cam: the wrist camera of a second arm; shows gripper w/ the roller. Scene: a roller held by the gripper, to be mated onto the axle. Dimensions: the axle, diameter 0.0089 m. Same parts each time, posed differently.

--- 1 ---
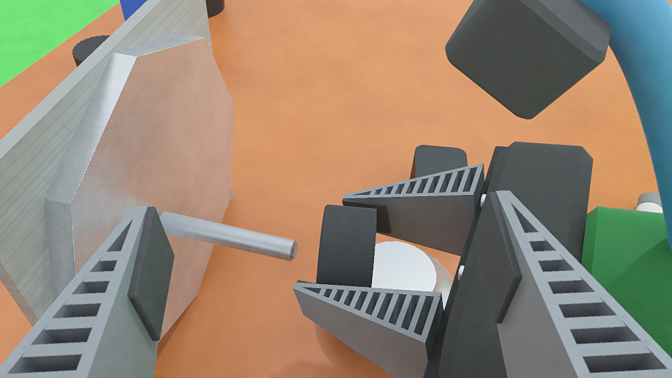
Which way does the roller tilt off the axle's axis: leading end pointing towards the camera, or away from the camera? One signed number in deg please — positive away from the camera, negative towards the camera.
-5.6
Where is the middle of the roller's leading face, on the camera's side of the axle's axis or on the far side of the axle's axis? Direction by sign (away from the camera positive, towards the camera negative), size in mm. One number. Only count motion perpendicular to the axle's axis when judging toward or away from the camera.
-4.1
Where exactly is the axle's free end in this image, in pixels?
(295, 251)
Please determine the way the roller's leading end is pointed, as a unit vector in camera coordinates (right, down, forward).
[-1.00, -0.09, 0.02]

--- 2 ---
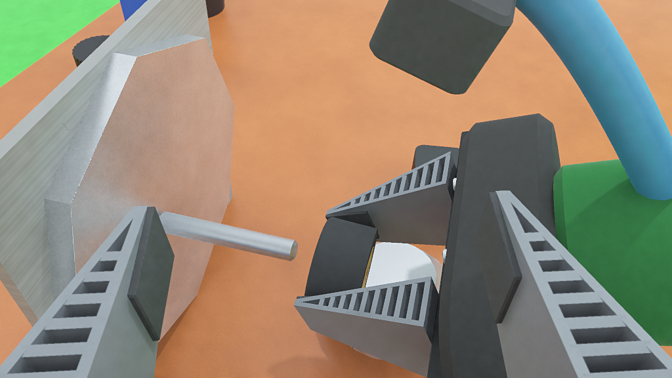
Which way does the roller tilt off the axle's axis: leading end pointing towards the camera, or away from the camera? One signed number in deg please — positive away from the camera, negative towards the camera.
-0.8
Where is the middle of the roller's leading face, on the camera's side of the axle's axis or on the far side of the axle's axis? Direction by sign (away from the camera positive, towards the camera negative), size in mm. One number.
3.4
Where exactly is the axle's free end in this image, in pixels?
(295, 251)
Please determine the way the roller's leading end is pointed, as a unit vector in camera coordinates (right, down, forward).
[-0.96, -0.24, 0.12]
